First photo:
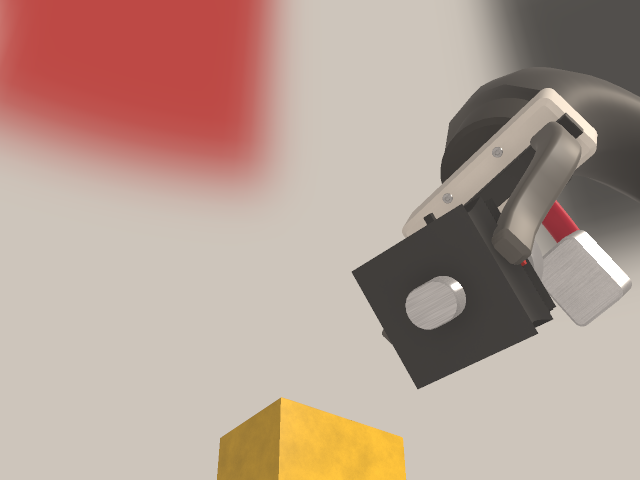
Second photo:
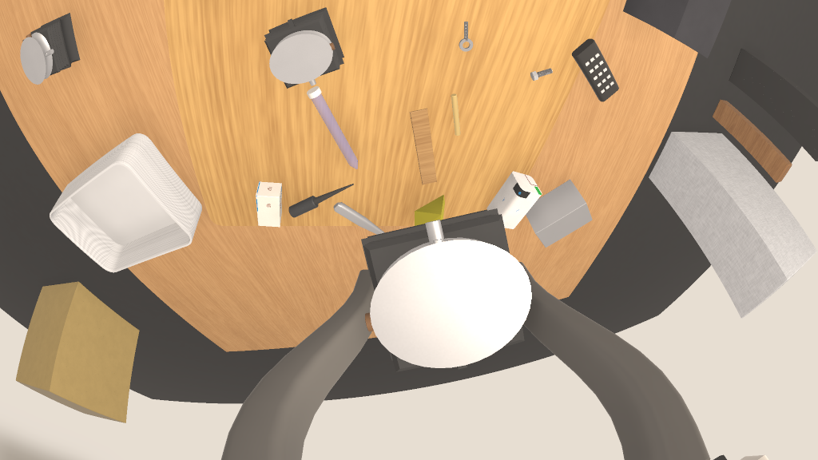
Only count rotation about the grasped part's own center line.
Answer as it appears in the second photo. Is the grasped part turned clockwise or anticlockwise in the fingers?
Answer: Anticlockwise
